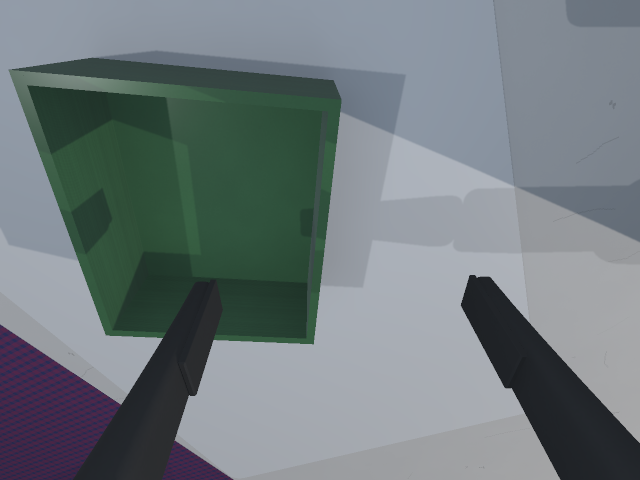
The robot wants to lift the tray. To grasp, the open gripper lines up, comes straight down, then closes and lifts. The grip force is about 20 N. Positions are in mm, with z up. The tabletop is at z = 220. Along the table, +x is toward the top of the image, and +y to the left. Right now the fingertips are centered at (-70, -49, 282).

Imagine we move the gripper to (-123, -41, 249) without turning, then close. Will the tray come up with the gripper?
No

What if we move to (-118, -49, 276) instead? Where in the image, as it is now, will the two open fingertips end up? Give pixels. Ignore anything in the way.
(238, 361) and (437, 356)

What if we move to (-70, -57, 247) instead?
(251, 246) and (451, 242)

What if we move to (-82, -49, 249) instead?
(238, 269) and (434, 266)

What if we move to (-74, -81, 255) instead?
(301, 262) and (506, 259)
